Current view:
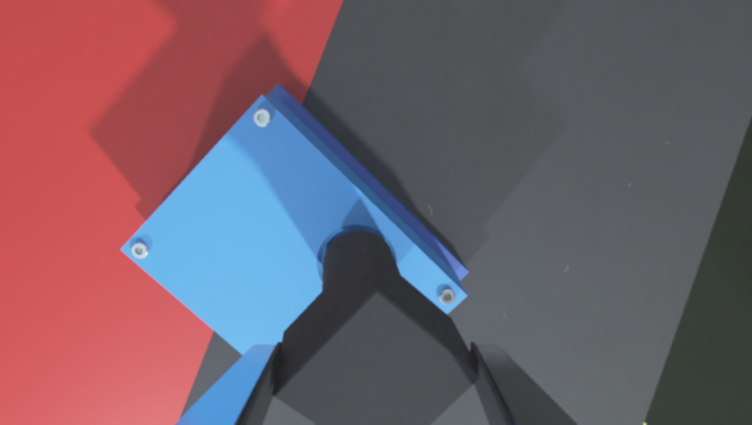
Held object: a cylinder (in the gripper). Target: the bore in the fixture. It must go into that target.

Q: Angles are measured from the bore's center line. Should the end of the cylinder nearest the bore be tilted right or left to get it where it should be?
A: right
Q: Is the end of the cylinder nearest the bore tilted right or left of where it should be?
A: left
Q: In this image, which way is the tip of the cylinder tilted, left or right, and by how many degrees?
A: Left, 6.5 degrees
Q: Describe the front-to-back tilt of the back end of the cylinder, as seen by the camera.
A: Leaning away from the camera
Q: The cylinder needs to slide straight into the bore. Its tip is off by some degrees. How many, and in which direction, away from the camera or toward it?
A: 3.1 degrees, toward the camera.
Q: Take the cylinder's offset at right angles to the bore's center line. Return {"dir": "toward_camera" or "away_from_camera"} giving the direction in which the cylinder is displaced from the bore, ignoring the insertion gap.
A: {"dir": "toward_camera"}
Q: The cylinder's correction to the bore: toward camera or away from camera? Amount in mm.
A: Away from camera, 1.3 mm.
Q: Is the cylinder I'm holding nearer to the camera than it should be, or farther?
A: It's nearer than it should be.
